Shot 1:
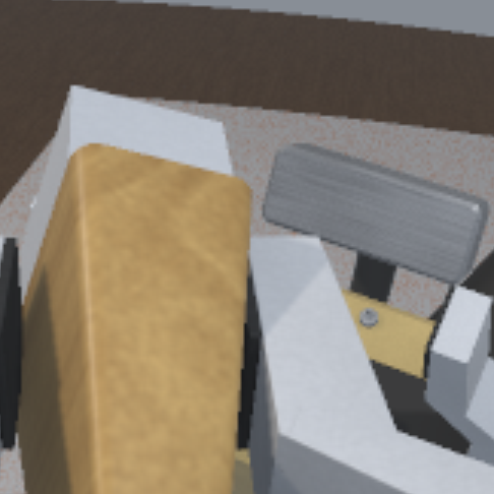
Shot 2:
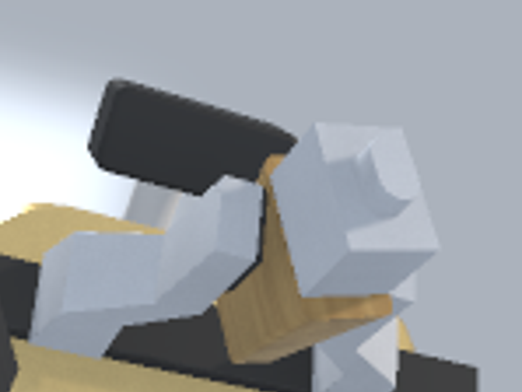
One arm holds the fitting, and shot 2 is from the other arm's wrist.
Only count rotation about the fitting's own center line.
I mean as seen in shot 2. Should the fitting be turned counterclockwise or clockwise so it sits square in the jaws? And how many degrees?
17.1° clockwise
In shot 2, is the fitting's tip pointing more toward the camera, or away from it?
toward
